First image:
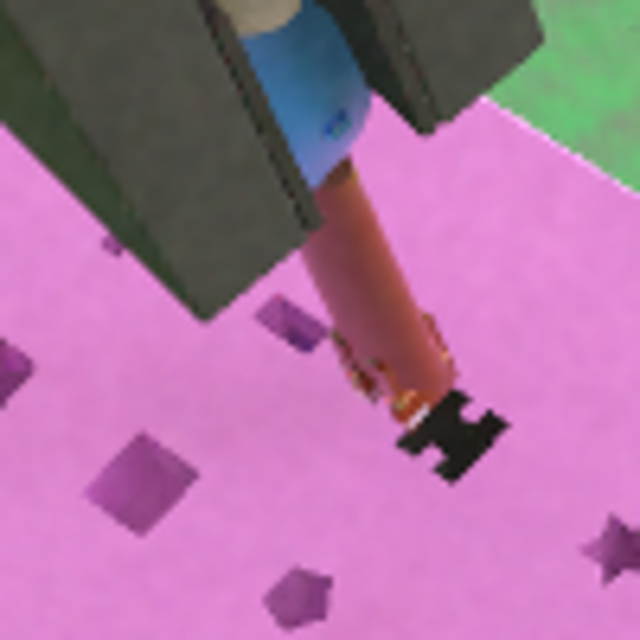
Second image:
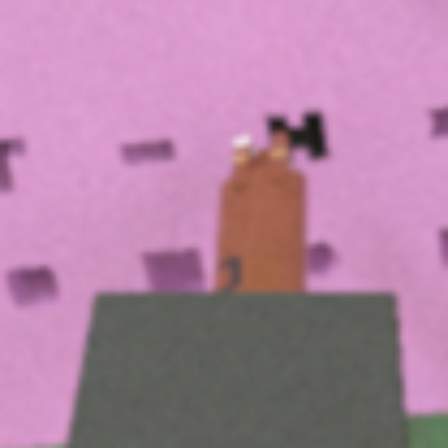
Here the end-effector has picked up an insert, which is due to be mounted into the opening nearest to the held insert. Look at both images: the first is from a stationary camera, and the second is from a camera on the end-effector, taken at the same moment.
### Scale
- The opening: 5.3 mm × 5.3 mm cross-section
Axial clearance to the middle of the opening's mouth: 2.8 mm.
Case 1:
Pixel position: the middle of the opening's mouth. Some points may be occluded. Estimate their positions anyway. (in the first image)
(452, 434)
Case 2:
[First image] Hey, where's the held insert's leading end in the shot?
(408, 387)
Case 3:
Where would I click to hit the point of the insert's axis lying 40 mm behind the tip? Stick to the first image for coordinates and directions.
(248, 43)
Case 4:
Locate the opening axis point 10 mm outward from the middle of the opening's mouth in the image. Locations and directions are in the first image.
(411, 352)
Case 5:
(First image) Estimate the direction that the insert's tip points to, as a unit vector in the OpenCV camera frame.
[0.33, 0.47, 0.82]
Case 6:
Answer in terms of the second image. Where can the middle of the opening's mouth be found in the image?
(297, 137)
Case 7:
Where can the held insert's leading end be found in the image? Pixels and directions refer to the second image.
(264, 156)
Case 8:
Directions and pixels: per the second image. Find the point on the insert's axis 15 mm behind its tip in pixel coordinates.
(260, 255)
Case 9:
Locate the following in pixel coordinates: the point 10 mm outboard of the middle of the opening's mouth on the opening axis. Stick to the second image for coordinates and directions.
(293, 200)
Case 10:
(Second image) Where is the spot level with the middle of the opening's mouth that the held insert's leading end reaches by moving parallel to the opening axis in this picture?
(266, 139)
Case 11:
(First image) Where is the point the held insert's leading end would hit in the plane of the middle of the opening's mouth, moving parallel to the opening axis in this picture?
(419, 409)
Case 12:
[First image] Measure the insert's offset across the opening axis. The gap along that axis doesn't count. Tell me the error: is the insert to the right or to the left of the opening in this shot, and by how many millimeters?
To the left, 1.1 millimeters
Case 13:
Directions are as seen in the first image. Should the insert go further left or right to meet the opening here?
right
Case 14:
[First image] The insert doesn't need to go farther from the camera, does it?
No, it doesn't.
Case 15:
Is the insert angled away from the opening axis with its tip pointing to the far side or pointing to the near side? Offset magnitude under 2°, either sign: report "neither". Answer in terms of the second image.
neither
